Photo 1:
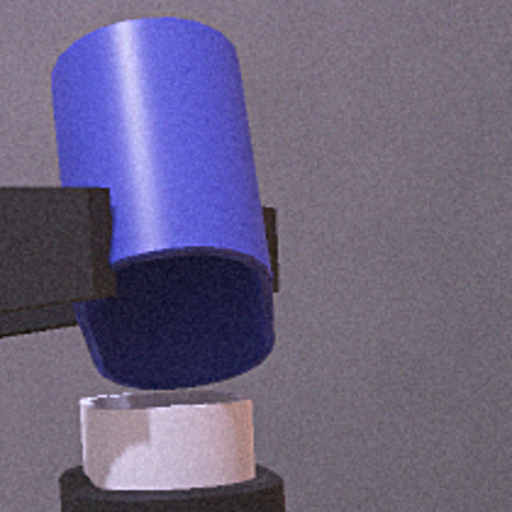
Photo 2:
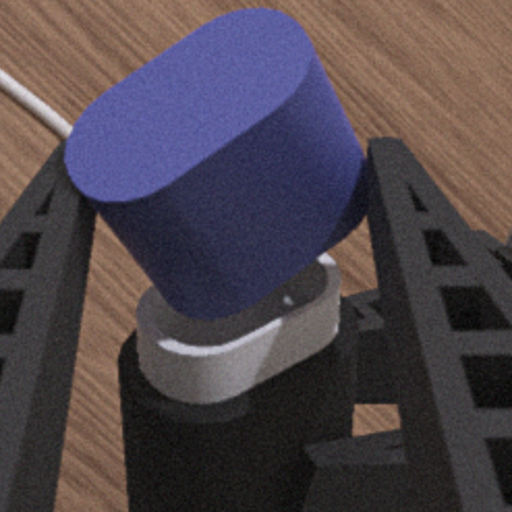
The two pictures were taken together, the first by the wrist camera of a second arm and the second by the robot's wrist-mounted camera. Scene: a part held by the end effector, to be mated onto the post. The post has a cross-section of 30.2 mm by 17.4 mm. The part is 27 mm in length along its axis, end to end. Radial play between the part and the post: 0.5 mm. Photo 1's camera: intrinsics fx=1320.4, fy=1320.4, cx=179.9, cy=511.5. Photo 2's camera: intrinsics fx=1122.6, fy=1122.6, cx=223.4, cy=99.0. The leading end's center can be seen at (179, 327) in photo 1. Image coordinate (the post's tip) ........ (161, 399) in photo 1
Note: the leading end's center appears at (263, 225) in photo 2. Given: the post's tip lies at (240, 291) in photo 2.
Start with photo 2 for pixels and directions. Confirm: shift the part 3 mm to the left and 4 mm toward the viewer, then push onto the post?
No. Tilt the part's back end 21 deg to the right and 17 deg away from the viewer, pivoting on its leading end. Turn it 12 deg anticlockwise, as seen from its back end. Then make that move, and slide it straight on.
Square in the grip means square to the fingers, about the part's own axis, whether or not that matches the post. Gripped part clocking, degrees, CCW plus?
+28°
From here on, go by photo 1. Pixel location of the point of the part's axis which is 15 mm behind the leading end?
(163, 206)
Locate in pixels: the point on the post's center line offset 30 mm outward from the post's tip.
(146, 124)
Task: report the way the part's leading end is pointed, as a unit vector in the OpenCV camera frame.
[0.11, 0.94, -0.31]
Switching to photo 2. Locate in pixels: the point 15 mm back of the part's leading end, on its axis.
(222, 159)
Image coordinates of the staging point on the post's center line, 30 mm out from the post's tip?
(239, 102)
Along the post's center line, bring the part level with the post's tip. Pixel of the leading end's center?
(263, 271)
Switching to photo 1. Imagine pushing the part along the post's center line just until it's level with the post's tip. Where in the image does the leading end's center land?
(183, 400)
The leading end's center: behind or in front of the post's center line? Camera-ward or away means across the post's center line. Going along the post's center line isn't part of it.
In front
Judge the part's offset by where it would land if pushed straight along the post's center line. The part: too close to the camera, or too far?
Too close
